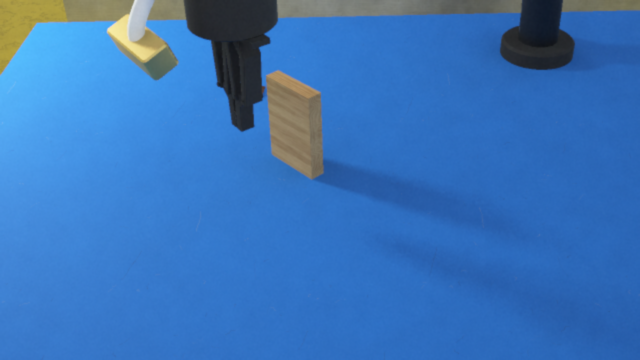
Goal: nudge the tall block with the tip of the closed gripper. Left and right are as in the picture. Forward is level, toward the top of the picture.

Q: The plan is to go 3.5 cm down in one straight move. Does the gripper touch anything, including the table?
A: No
